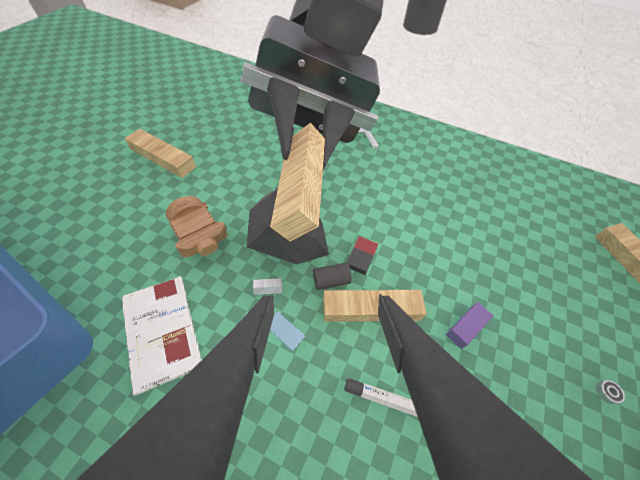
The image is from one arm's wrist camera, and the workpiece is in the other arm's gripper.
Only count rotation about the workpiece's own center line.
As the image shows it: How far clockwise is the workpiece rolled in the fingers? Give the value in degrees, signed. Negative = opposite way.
29

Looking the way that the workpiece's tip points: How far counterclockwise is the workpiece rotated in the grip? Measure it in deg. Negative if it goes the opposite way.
29

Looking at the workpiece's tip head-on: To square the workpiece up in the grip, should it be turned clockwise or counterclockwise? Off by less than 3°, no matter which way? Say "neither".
counterclockwise
